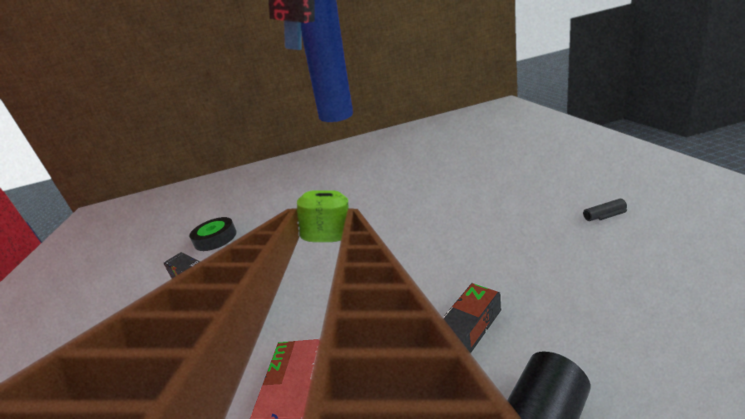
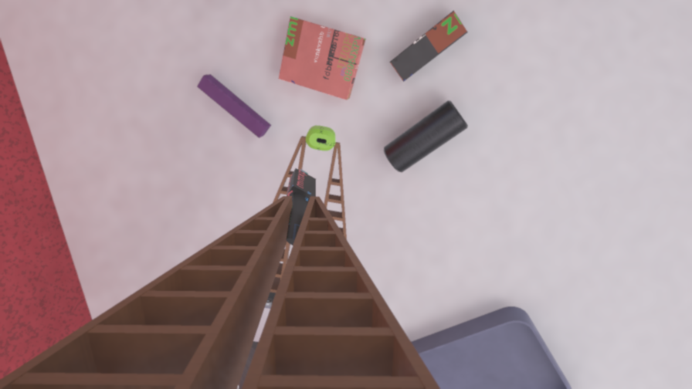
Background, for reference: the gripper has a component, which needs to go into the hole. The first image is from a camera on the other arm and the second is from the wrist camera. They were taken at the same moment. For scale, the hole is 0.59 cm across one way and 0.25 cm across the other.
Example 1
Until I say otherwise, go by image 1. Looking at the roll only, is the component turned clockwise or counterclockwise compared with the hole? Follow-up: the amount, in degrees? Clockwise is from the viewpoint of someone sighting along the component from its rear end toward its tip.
21° clockwise

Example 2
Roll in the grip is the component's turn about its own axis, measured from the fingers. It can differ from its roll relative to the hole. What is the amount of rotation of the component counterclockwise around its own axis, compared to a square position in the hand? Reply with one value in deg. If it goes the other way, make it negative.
-32

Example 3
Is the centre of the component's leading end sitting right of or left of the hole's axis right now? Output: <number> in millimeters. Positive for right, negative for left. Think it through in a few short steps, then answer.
Tip at (293, 48), hole at (324, 194)
Gap along the axis ≈ 49.2 mm
Pushed straight in, it lands at (305, 202)
Its miss has a component of 19.2 px left
Scale that way ≈ 2.86 px/mm
Offset = 19.2 / 2.86 = 6.7 mm
Answer: -6.7

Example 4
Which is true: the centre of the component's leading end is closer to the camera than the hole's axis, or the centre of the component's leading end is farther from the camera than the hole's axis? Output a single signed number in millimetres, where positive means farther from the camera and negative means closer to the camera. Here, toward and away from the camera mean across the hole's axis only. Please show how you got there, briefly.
Tip at (293, 48), hole at (324, 194)
Gap along the axis ≈ 49.2 mm
Pushed straight in, it lands at (305, 202)
Its miss has a component of 6.9 px closer to the camera
Scale that way ≈ 1.11 px/mm
Offset = 6.9 / 1.11 = 6.2 mm
Answer: -6.2
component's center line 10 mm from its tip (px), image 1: (292, 10)
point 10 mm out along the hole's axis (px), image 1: (322, 168)
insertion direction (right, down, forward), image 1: [0.00, 0.91, 0.42]
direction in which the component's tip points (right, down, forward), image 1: [-0.07, 0.86, 0.50]
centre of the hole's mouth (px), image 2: (321, 140)
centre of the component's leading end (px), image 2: (303, 172)
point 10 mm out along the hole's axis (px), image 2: (320, 144)
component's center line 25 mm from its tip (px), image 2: (301, 193)
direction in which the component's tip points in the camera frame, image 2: [-0.07, -0.43, 0.90]
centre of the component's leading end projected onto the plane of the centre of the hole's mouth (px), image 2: (310, 150)
